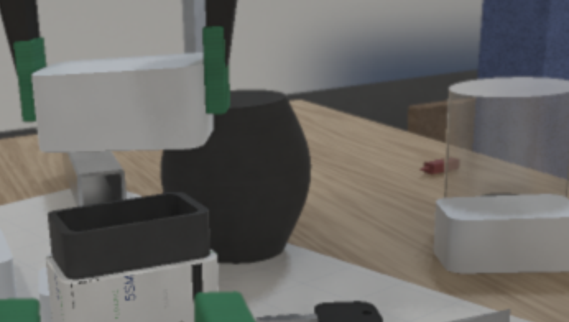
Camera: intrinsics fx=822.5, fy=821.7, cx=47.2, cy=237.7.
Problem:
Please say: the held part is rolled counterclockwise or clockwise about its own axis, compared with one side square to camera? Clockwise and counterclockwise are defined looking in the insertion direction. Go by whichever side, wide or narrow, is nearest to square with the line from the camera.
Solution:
Clockwise
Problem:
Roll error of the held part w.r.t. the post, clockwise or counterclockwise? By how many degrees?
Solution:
Clockwise, 30°
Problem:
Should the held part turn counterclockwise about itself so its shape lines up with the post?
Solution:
Yes
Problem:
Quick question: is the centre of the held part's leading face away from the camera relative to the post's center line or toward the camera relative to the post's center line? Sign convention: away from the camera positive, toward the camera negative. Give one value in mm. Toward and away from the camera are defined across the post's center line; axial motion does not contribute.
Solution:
9
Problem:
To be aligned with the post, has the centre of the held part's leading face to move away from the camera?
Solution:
No
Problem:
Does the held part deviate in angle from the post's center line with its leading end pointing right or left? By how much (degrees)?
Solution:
0°
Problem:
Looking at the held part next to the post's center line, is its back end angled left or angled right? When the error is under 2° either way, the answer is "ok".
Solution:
ok
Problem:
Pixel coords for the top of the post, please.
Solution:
[125, 211]
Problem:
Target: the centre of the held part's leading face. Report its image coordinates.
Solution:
[127, 139]
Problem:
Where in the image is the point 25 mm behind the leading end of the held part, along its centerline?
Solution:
[122, 67]
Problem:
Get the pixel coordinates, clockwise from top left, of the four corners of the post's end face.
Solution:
[44, 211], [180, 190], [212, 211], [63, 235]
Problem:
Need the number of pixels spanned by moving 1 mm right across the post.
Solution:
2.9
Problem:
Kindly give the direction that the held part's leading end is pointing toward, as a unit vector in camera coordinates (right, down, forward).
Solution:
[0.10, 0.94, 0.31]
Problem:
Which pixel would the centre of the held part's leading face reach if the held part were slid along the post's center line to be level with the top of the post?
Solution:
[131, 203]
